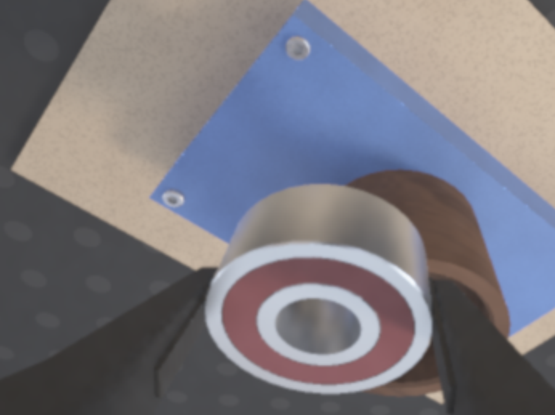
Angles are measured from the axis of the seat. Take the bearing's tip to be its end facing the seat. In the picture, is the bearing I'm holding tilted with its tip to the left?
No
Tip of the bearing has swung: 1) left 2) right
2
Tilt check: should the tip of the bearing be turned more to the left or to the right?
left
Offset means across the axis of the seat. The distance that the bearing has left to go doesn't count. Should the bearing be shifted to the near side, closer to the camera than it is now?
No
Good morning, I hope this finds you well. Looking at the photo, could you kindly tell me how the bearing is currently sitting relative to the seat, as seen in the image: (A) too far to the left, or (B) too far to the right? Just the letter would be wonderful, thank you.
A
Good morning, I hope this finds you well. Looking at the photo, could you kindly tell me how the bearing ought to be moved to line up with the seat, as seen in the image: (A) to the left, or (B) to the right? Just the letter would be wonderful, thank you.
B
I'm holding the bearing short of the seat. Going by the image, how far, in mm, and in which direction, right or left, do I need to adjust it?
17 mm, right
